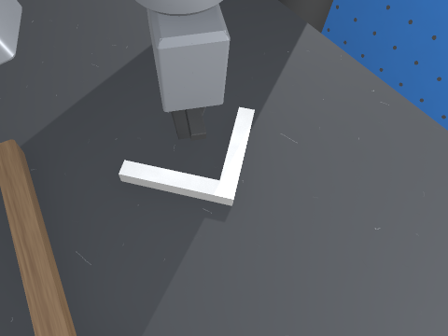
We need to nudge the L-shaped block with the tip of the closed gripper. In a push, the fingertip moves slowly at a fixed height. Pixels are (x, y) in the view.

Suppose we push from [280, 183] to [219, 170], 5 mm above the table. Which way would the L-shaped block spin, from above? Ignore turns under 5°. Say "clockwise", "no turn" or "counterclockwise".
no turn

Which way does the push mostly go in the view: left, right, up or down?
left
